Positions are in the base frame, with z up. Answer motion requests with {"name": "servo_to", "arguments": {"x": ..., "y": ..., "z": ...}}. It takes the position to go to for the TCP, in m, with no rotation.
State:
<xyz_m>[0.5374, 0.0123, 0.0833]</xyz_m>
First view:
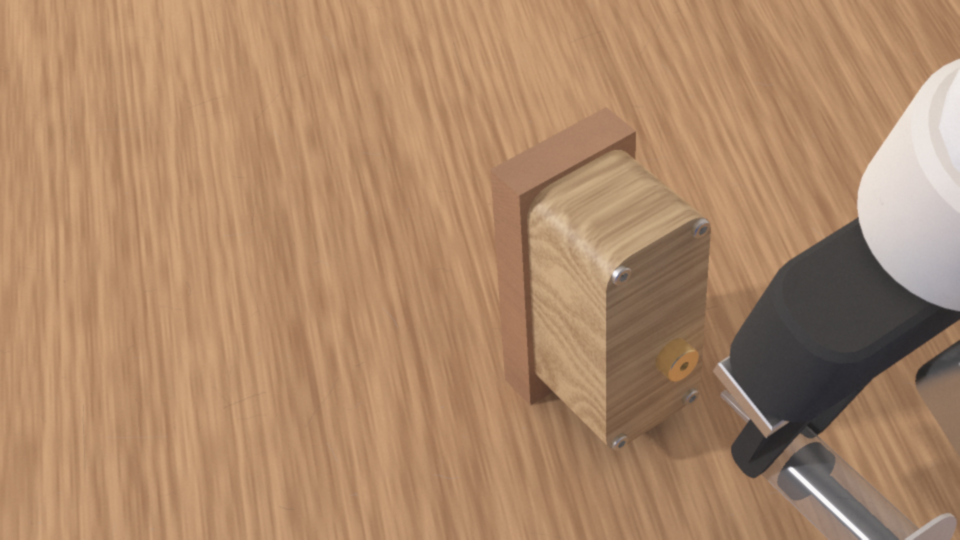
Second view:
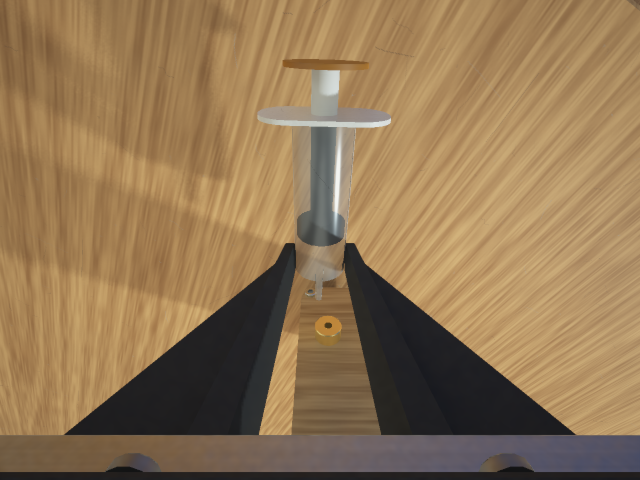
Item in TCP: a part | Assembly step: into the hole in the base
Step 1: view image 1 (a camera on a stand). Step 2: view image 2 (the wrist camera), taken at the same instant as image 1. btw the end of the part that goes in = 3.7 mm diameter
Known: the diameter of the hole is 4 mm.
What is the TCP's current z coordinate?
0.0833
